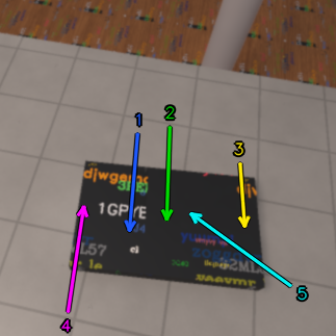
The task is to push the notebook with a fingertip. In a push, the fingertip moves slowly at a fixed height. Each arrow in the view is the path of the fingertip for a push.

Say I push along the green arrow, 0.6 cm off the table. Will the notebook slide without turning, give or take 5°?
Yes

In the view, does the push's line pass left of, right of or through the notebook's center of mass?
Through it

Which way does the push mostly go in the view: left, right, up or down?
down
